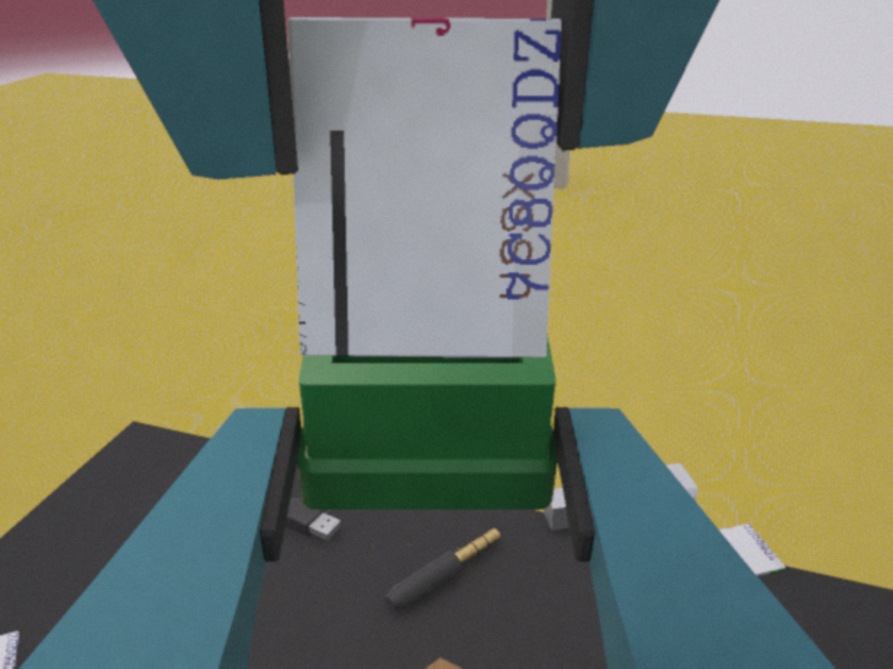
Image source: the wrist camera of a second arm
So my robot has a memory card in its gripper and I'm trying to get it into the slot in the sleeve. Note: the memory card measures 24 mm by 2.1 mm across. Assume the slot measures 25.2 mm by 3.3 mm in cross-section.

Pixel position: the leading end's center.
[423, 353]

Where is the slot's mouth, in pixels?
[427, 354]

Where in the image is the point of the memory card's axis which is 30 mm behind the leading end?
[424, 41]

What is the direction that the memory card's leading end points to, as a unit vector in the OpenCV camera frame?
[0.00, 0.97, 0.25]

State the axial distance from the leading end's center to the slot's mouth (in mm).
18.9 mm

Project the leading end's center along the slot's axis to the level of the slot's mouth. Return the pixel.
[423, 480]

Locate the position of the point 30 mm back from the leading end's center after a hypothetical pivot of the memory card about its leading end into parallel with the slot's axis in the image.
[422, 65]

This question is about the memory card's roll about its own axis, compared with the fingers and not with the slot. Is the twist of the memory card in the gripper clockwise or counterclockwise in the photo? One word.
clockwise

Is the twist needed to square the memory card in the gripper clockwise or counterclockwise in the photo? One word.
counterclockwise

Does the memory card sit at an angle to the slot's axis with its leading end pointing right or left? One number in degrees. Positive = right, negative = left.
0

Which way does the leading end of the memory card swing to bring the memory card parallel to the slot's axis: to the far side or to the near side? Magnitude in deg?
far side, 19 deg

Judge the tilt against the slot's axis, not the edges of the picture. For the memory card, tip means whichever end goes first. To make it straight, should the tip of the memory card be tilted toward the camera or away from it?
The tip should be tilted 19° away from the camera.

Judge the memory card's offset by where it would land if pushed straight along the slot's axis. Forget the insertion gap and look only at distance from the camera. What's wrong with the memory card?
Too close to the camera.
